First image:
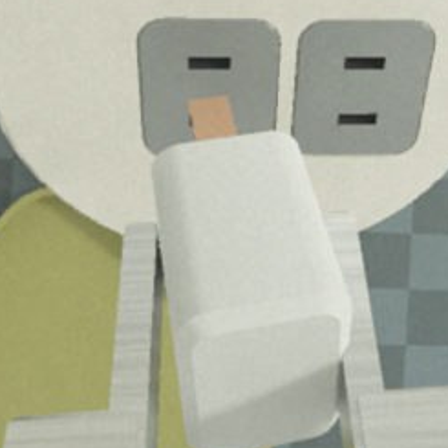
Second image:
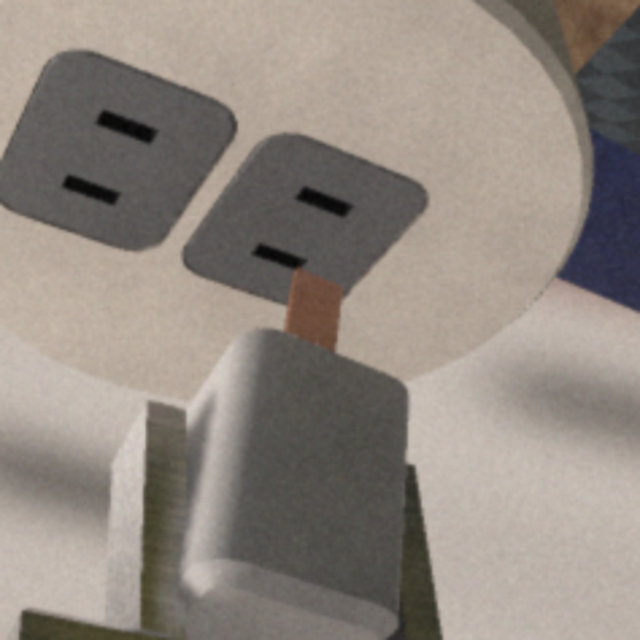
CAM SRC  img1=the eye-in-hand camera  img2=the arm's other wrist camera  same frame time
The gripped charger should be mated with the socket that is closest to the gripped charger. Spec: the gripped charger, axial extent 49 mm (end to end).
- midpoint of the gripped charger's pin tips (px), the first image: (209, 129)
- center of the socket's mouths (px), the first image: (209, 92)
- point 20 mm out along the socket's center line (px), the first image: (210, 165)
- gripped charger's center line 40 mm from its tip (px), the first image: (253, 327)
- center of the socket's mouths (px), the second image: (301, 230)
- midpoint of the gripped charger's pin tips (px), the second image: (296, 309)
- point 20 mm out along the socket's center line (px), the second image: (300, 351)
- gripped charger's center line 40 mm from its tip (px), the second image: (256, 581)
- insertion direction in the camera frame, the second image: [-0.02, -0.77, 0.64]
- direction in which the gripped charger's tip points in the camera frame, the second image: [0.08, -0.69, 0.72]
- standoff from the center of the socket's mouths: 12.5 mm
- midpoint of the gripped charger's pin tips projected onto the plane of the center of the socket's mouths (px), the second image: (296, 236)
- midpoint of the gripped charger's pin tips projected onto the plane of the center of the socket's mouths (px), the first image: (209, 86)
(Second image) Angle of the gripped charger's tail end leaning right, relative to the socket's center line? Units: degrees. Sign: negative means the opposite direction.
-6
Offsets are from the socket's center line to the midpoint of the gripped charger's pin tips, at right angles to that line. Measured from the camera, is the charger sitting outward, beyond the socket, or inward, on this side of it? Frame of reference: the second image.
Outward
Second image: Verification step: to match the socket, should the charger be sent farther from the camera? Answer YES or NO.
NO
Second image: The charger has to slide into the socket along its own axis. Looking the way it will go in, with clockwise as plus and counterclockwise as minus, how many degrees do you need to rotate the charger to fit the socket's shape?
+3°
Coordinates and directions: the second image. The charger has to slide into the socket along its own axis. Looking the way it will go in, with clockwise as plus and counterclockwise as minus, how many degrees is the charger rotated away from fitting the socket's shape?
-3°
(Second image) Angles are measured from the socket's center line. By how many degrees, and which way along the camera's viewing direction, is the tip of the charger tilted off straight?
6° away from the camera
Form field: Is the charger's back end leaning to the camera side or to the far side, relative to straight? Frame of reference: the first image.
The back end leans 3° to the far side.
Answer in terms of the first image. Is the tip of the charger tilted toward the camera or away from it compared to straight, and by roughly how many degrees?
Toward the camera, 3°
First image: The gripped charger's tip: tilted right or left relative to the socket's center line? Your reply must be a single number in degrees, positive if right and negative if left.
-8
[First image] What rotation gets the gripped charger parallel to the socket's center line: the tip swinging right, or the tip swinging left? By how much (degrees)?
right, 8°
